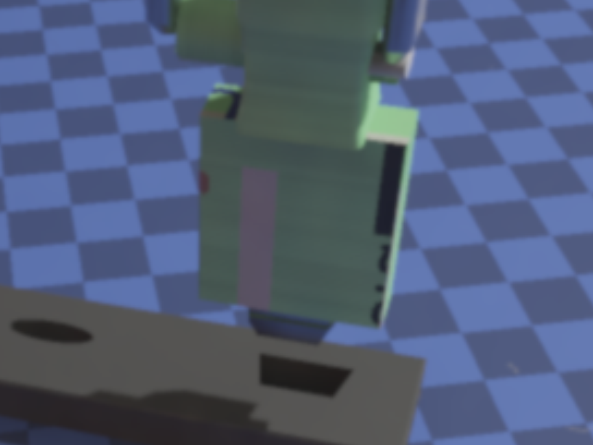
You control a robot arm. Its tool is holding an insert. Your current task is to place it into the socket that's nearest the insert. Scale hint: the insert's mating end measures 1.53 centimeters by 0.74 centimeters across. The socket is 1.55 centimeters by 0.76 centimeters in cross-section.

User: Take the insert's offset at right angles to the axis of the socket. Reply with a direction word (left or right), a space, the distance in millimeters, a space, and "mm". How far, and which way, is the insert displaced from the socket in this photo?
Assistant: left 2.0 mm

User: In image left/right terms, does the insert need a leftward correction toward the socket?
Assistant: No

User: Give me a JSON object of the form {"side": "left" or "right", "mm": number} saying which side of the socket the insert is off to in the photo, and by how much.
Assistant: {"side": "left", "mm": 2.0}

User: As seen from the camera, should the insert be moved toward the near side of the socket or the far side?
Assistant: far

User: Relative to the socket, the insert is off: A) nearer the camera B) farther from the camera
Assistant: A

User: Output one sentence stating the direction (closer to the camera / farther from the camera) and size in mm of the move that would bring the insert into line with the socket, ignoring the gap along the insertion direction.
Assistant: Move it 1.9 mm farther from the camera.
